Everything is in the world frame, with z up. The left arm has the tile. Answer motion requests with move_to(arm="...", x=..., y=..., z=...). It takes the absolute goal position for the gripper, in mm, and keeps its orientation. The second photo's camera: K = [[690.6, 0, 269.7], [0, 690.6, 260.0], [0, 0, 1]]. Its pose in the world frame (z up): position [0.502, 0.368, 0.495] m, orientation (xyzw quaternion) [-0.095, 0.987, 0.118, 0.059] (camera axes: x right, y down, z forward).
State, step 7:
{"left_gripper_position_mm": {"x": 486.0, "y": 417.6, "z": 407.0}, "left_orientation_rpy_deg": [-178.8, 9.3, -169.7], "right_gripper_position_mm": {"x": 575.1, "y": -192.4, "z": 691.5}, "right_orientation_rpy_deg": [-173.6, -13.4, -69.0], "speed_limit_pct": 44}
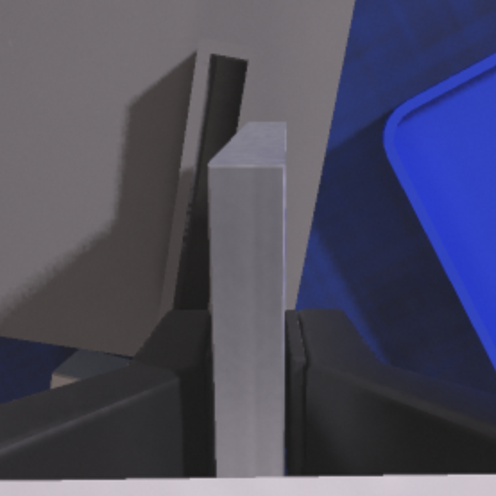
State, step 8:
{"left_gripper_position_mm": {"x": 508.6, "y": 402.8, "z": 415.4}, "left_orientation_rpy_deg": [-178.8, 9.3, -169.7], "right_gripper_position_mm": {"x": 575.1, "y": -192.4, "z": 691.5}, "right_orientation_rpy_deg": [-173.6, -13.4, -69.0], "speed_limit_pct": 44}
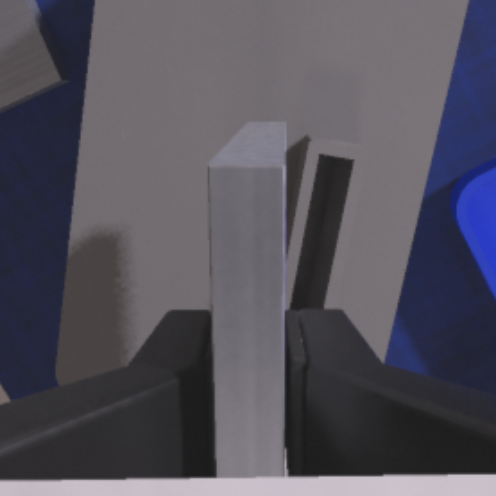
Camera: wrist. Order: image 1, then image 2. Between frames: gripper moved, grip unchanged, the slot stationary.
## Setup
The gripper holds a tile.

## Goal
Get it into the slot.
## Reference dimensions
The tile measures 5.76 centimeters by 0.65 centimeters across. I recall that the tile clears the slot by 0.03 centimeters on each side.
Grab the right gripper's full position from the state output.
{"x": 575.1, "y": -192.4, "z": 691.5}
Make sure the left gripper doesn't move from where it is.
move_to(arm="left", x=508.6, y=402.8, z=415.4)
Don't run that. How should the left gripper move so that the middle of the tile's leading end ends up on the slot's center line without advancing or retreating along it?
move_to(arm="left", x=498.7, y=408.7, z=413.8)
